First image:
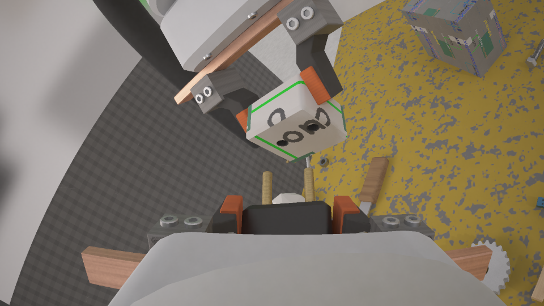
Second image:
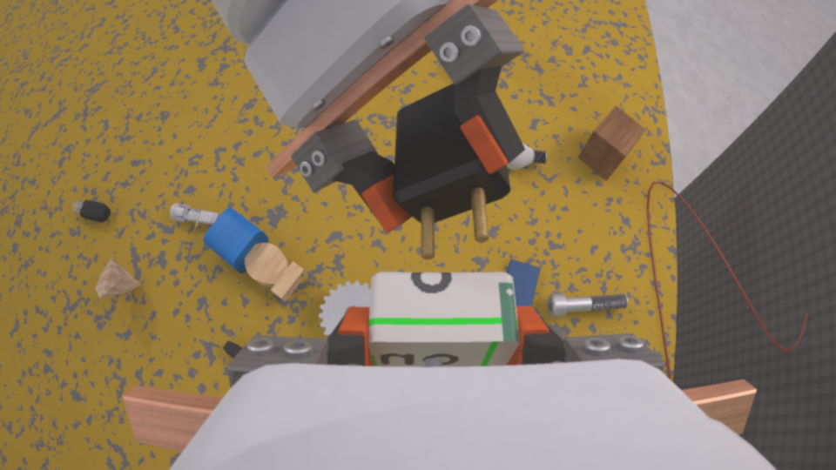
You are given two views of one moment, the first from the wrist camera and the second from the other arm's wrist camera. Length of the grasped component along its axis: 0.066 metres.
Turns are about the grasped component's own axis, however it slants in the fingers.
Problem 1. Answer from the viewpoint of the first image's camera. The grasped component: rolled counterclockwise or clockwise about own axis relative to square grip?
Counterclockwise
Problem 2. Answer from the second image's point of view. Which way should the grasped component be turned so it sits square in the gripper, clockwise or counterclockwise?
Counterclockwise
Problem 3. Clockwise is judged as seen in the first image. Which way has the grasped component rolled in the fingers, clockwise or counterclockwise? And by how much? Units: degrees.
Counterclockwise, 12°
